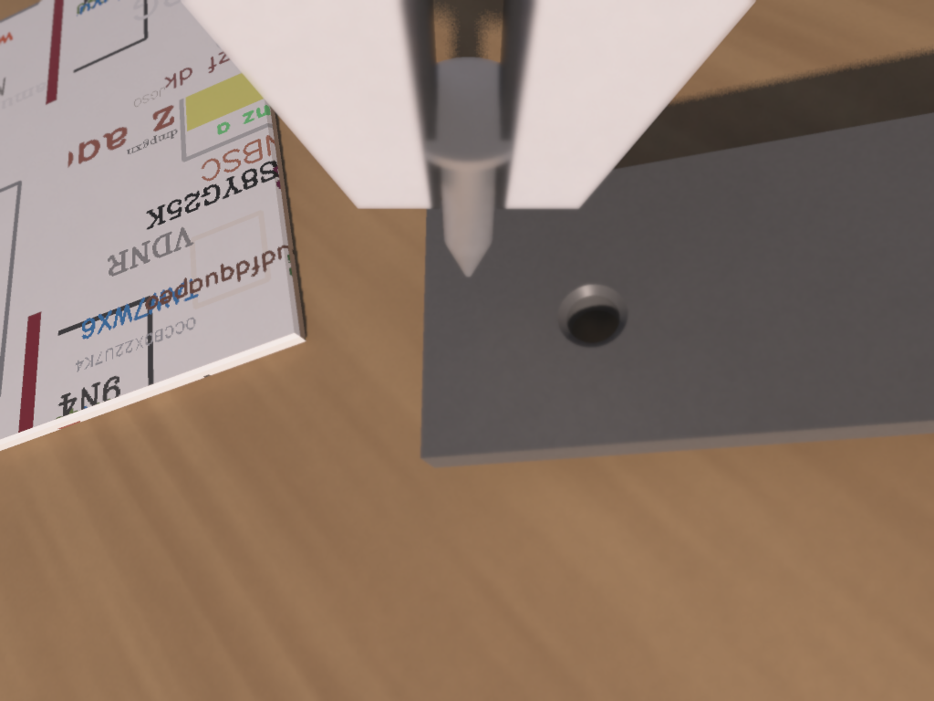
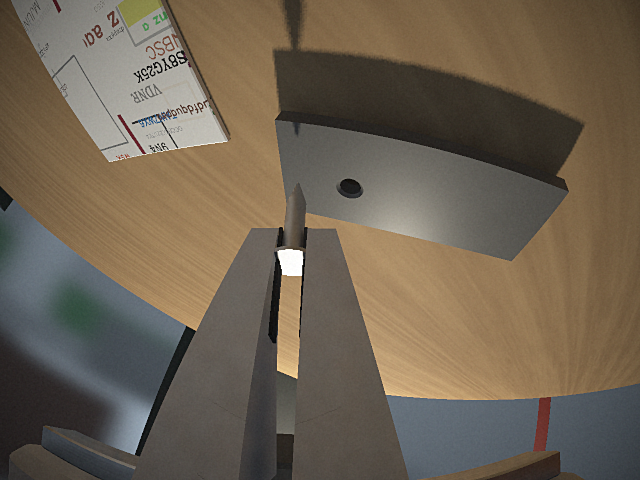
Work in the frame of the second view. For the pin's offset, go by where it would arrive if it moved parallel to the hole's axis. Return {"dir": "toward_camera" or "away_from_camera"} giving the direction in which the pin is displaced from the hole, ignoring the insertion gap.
{"dir": "toward_camera"}
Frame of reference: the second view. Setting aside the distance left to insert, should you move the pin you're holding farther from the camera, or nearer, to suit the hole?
Farther
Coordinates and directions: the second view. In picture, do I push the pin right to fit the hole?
Yes
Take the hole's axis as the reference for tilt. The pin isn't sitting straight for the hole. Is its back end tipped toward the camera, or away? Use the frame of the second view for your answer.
Toward
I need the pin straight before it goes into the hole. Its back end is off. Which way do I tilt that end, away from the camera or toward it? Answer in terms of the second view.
Away from the camera.
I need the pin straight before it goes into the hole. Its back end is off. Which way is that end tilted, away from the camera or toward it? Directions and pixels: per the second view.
Toward the camera.
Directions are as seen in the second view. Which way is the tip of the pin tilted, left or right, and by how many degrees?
Left, 15 degrees
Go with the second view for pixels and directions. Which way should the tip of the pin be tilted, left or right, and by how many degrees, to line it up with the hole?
Right, 15 degrees
